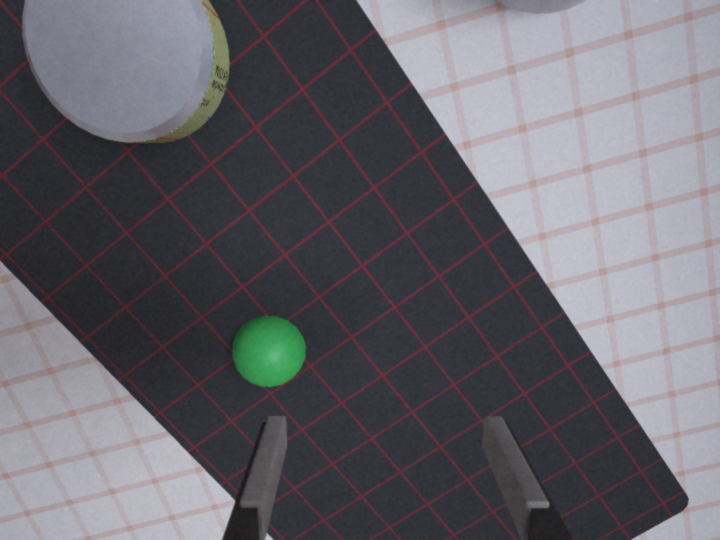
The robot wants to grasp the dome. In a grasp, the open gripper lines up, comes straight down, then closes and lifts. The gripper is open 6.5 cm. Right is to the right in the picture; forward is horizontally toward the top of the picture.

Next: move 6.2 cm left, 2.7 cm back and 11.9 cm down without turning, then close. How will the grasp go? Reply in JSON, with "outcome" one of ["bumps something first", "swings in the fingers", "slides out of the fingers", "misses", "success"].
{"outcome": "success"}

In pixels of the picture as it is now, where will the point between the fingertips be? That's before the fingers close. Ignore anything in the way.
[268, 352]

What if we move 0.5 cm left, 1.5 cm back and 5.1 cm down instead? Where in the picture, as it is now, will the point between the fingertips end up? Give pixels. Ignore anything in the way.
[366, 391]

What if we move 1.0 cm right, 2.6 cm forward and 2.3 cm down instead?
[410, 331]

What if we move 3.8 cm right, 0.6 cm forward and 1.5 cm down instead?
[488, 392]

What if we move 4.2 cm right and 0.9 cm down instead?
[504, 415]

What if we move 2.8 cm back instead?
[383, 502]

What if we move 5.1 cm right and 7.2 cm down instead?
[480, 342]

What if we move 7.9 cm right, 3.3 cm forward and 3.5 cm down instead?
[584, 303]

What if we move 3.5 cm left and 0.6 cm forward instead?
[278, 416]
